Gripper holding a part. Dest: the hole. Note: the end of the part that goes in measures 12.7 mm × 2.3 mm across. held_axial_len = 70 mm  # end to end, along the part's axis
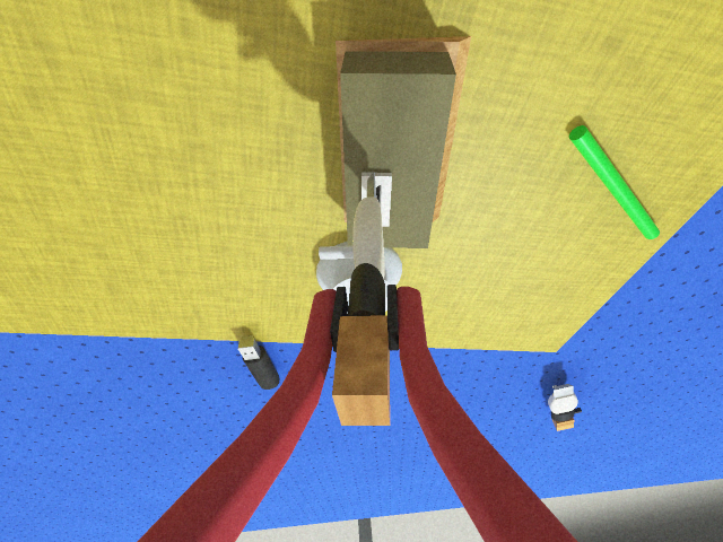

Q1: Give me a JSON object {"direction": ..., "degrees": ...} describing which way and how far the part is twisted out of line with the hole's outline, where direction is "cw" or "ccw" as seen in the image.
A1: {"direction": "ccw", "degrees": 5}
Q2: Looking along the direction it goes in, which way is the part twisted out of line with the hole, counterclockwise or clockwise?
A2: It's twisted 5° counterclockwise out of line.
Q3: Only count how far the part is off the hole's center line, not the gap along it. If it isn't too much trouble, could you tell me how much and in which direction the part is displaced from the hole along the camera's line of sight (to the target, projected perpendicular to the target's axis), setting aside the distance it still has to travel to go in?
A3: 6.7 mm toward the camera
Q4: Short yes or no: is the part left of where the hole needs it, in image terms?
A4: Yes
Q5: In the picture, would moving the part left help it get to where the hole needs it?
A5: No
